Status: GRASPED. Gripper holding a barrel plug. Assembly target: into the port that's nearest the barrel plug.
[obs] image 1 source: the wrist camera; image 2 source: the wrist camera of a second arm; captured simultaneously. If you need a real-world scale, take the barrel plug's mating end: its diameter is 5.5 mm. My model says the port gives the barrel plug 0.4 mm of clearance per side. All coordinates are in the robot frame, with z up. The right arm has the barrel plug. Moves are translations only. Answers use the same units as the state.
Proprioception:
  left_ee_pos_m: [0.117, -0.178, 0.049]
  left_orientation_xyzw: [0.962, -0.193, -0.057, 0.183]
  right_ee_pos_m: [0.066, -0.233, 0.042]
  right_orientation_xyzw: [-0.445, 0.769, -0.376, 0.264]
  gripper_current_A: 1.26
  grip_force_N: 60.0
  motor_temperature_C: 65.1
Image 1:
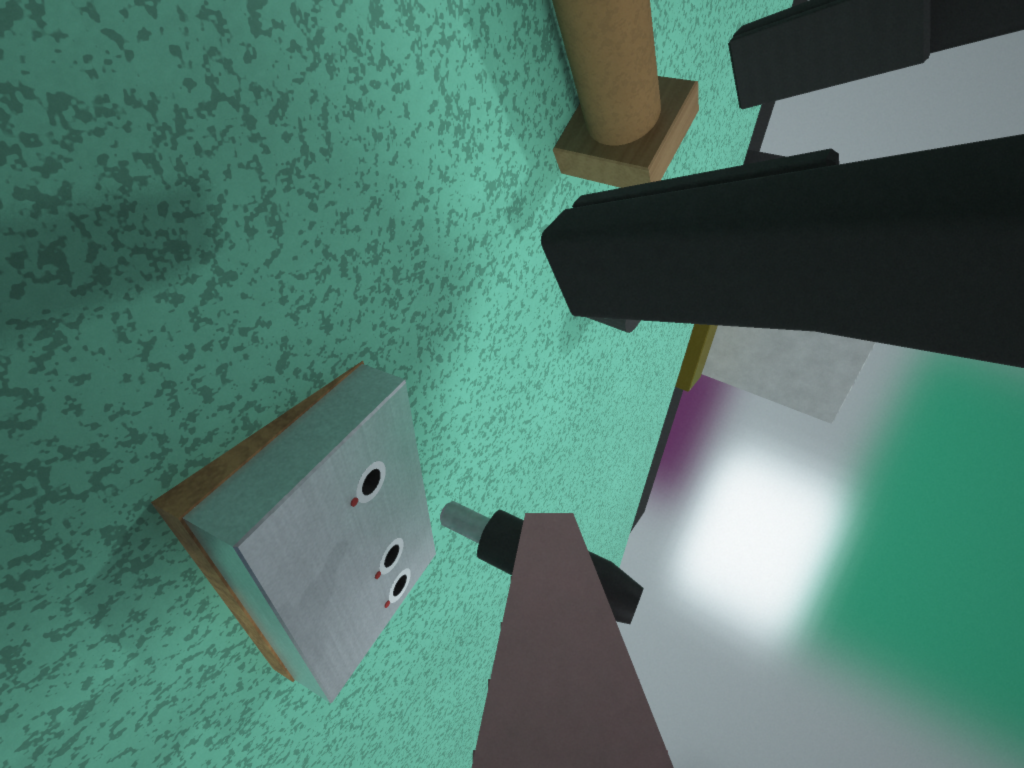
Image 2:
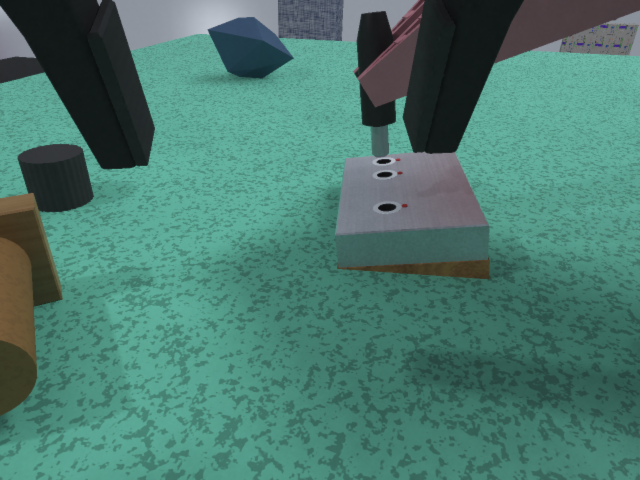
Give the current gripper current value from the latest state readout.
1.26 A
